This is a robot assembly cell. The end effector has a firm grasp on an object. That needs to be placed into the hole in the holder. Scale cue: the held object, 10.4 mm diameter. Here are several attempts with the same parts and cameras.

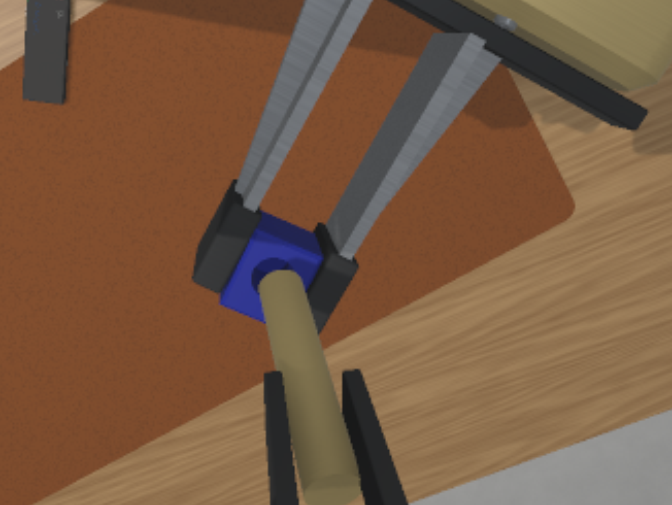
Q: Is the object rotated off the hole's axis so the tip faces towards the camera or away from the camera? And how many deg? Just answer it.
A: Towards, 21°
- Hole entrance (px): (273, 278)
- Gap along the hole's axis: 4.5 mm

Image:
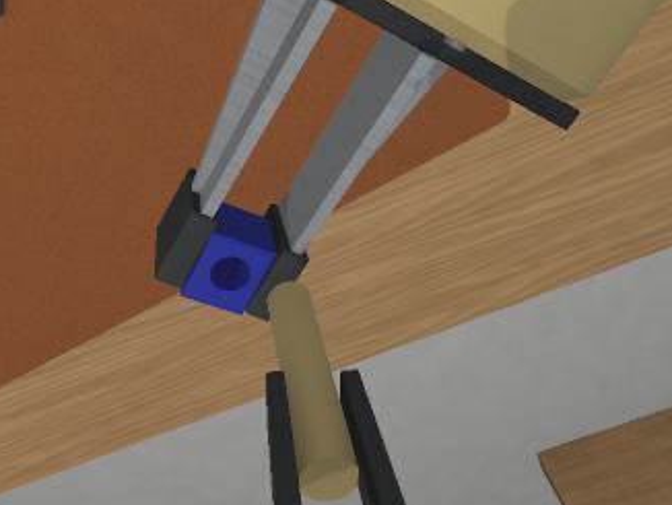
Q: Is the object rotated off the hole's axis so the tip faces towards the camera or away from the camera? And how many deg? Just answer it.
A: Away, 2°
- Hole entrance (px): (230, 274)
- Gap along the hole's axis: 15.7 mm
